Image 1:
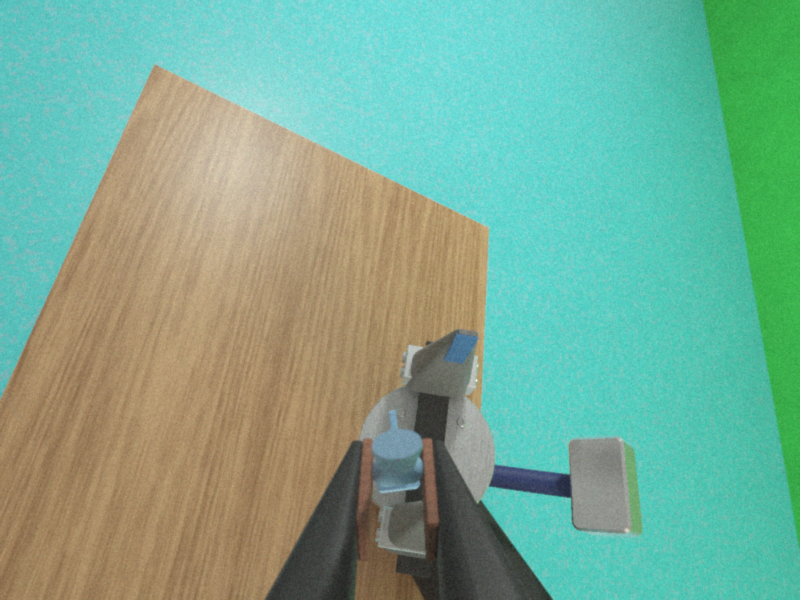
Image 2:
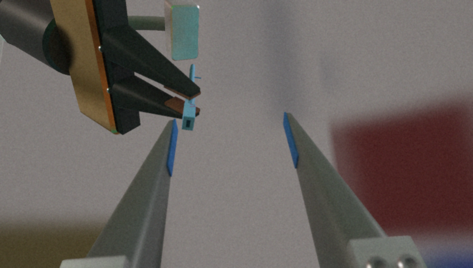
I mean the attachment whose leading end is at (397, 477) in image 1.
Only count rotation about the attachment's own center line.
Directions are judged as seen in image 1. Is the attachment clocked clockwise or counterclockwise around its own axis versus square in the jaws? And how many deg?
counterclockwise, 7 degrees
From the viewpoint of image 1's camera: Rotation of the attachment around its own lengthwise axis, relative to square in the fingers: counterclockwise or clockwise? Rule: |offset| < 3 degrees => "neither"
counterclockwise
